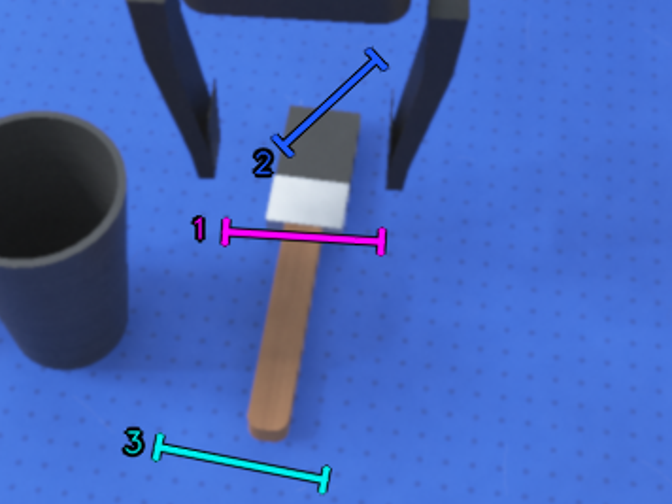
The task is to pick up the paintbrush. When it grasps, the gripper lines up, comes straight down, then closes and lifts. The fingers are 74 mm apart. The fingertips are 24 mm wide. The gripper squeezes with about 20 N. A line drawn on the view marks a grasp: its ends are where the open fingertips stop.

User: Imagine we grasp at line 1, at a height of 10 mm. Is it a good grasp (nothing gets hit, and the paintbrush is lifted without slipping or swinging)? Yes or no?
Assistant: Yes
